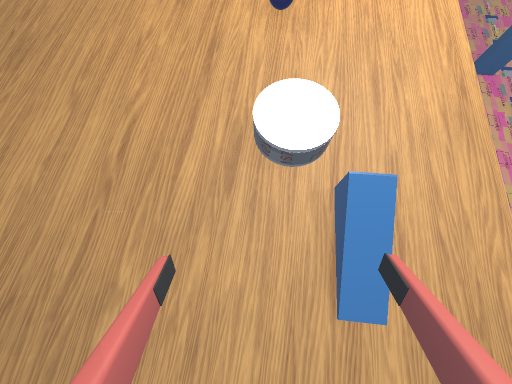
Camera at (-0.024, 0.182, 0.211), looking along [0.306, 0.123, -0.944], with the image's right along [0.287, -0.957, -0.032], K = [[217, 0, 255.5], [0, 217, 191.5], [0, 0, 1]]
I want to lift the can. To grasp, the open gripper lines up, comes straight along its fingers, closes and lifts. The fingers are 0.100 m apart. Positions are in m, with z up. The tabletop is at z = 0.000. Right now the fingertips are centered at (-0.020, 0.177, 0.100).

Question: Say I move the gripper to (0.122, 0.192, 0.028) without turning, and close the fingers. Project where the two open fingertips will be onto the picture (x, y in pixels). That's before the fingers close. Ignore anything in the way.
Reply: (243, 118) and (343, 116)

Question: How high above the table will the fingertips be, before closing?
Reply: 0.028 m

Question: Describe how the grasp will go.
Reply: It's held firmly, and lifts cleanly.
